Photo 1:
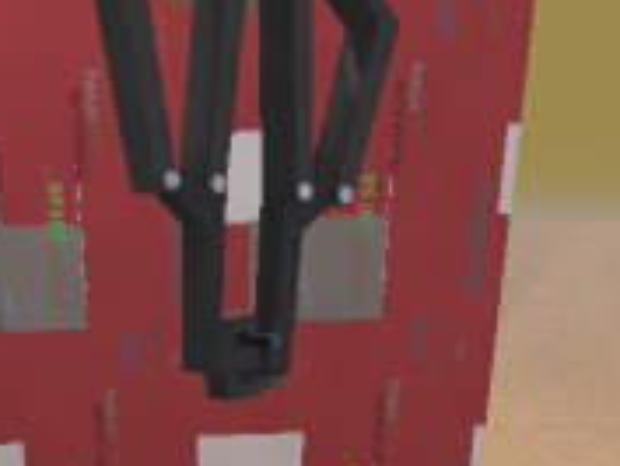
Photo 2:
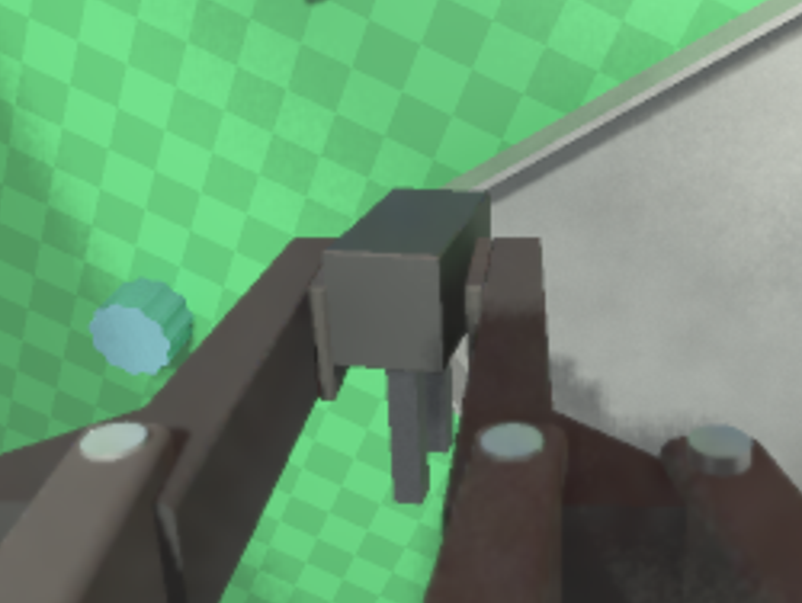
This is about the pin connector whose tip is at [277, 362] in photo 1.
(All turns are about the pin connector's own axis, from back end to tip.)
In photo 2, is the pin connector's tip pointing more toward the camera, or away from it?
away

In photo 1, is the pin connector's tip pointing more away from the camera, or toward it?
toward
